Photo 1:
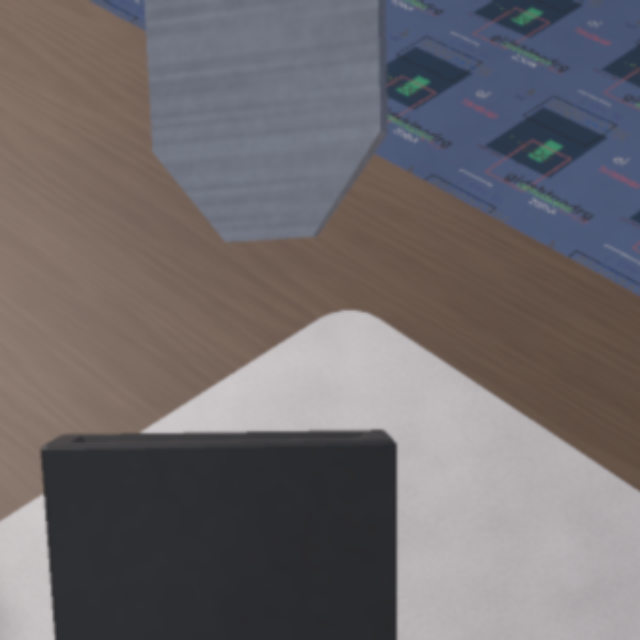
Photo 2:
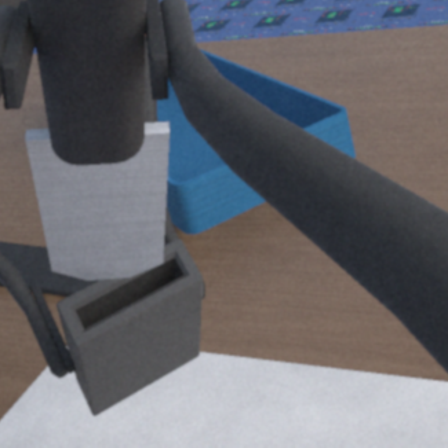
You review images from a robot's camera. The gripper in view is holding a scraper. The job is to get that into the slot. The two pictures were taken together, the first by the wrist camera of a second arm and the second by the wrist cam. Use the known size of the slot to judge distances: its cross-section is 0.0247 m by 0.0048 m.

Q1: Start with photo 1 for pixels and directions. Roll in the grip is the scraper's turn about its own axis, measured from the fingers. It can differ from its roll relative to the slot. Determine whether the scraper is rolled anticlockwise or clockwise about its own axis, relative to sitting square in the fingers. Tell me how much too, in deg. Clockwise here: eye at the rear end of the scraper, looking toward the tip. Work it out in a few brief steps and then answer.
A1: Across its tip, its midline runs from x=227, y=242 to x=315, y=236
Square in the fingers, that would run from x=227, y=242 to x=315, y=236
So it's rolled about 0°
=> 0°
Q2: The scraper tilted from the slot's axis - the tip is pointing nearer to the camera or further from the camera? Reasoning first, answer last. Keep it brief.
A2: Tip at x=270, y=239
10 mm back along its center line: x=266, y=118
If it were straight, that would be at x=267, y=117
The difference has a component of 0.8 px further from the camera
At about 1.69 px/mm, that's 0.8 / 1.69 = 0.5 mm
Its rear end leans asin(0.5 / 10) = 3° that way, so its tip points nearer to the camera
=> nearer
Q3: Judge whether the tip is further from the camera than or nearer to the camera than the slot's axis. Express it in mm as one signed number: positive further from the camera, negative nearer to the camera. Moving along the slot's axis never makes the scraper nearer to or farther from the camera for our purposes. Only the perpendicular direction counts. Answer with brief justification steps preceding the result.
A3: Photo 1: tip at x=270, y=239, slot at x=222, y=436
Photo 2: tip at x=108, y=276, slot at x=130, y=290
Let g be the gap along the axis, d the offset away from photo 1's camera, and s the offset to the right in photo 1
s ≈ 4.9 mm
In photo 1 it looks 17.2 mm out along the axis: 1.0 g + 0.09 d = 17.2
In photo 2 it looks 3.3 mm out along the axis: 0.36 g - 0.86 d - 0.35 s = 3.3
Solving: g = 17.1 mm, d = 1.3 mm
=> 1.3
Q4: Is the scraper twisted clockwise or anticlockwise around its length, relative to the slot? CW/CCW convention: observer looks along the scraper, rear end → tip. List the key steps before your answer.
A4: Across its tip, its midline runs from x=227, y=242 to x=315, y=236
Matched to the slot, that would run from x=222, y=240 to x=318, y=238
So it's rolled about 24° clockwise
=> clockwise
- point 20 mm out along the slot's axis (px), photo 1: x=213, y=204
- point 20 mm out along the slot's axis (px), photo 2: x=126, y=253
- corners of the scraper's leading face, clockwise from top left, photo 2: x=87, y=276, x=129, y=272, x=129, y=277, x=87, y=280
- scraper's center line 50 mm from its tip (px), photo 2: x=100, y=168
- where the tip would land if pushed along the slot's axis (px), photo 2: x=113, y=307
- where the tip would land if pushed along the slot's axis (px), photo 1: x=275, y=434
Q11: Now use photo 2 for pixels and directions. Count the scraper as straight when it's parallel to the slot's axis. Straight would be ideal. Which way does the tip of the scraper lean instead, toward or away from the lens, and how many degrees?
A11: Away from the lens, 2°
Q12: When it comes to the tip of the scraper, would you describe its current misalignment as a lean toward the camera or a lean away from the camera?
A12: Away
